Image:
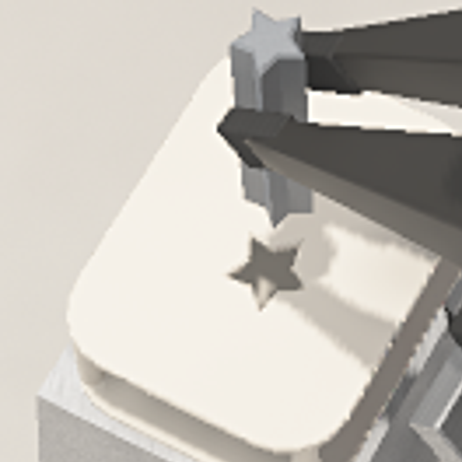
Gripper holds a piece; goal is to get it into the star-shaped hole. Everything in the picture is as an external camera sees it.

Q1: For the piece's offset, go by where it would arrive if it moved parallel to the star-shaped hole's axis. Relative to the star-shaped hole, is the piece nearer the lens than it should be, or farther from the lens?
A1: Nearer

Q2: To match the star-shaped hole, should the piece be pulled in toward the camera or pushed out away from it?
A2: Pushed out

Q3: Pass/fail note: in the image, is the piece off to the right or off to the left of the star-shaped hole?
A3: Off to the right

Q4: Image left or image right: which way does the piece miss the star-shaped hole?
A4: Image right

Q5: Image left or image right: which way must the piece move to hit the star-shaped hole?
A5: Image left
